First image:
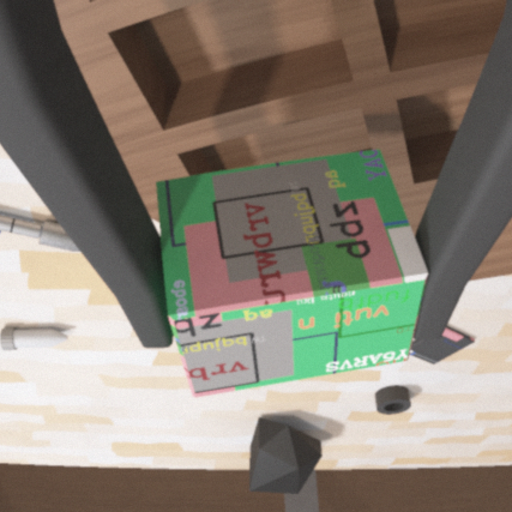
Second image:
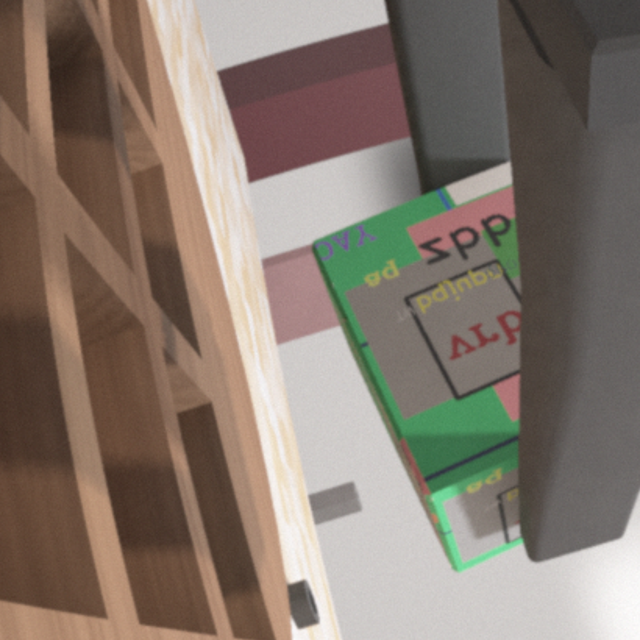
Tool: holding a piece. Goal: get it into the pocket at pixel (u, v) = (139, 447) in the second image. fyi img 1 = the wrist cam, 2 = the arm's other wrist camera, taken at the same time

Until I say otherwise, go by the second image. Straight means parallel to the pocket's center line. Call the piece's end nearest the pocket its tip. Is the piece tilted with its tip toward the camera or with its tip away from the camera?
It's tilted 2.1° with its tip toward the camera.
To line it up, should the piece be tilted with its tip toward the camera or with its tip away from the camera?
Tilt it 2.1° with its tip away from the camera.
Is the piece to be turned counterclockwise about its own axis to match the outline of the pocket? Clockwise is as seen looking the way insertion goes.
Yes
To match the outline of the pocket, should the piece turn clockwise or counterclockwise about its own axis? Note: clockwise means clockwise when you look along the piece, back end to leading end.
Counterclockwise
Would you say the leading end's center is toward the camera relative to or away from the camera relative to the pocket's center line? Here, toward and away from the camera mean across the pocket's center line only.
Away
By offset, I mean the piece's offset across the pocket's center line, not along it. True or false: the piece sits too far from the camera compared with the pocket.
True
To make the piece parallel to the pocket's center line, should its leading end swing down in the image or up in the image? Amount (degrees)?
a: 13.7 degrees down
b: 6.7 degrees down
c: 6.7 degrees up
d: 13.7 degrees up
c
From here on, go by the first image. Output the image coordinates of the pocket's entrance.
(234,54)
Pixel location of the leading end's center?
(271,210)
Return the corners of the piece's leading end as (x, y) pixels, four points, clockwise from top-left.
(159,181), (375,149), (366,238), (179,267)
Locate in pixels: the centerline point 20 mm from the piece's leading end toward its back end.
(284,268)
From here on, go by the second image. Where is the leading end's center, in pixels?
(380,410)
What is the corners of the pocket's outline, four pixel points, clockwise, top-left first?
(63,231), (144,325), (218,636), (139,624)
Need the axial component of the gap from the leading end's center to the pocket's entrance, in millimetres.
39
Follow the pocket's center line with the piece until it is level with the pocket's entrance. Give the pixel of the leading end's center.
(182,472)
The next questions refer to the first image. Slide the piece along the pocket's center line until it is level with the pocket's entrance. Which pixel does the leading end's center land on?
(265,115)
